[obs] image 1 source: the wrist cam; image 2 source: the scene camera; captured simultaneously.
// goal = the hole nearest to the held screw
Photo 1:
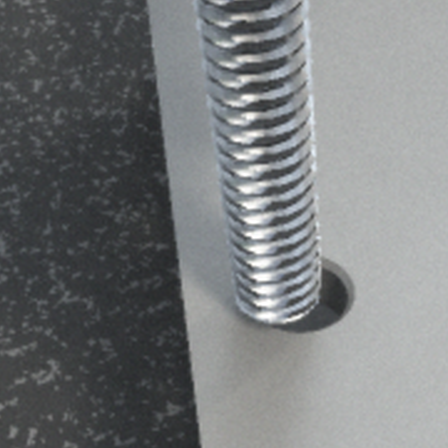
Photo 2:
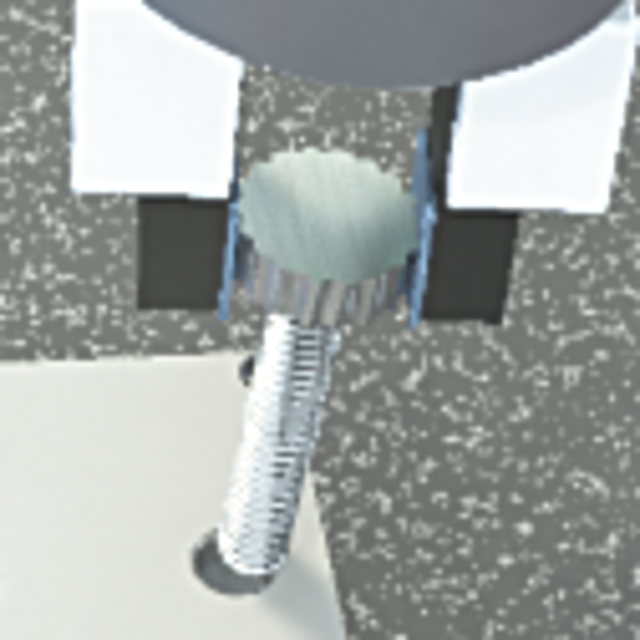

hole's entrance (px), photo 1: (300, 292)
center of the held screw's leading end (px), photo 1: (278, 294)

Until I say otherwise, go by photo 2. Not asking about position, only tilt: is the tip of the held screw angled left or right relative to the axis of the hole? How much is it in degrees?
left, 3 deg

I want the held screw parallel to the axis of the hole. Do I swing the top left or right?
left
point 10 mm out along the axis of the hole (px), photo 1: (300, 235)
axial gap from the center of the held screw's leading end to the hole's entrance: 1.5 mm
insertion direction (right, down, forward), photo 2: [-0.07, 0.74, 0.67]
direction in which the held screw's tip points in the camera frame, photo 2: [-0.12, 0.74, 0.67]
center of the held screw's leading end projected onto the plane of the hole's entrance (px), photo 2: (251, 554)
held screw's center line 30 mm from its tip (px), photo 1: (260, 98)
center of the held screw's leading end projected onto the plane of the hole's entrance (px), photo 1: (278, 302)
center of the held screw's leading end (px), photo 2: (252, 548)
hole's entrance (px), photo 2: (233, 561)
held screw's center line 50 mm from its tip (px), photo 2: (299, 343)
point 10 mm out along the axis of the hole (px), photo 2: (239, 522)

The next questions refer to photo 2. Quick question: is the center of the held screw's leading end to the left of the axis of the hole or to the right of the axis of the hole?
right

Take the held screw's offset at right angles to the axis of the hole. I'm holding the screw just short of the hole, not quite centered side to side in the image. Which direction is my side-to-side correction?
Leftward.

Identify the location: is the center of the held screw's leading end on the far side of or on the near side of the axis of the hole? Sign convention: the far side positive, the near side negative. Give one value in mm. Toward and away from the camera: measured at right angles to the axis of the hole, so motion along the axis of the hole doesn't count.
2.2

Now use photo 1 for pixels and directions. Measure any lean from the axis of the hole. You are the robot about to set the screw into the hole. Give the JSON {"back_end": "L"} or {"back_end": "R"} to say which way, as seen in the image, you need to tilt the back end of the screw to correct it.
{"back_end": "R"}

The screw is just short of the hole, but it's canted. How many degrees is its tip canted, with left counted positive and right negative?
-3°
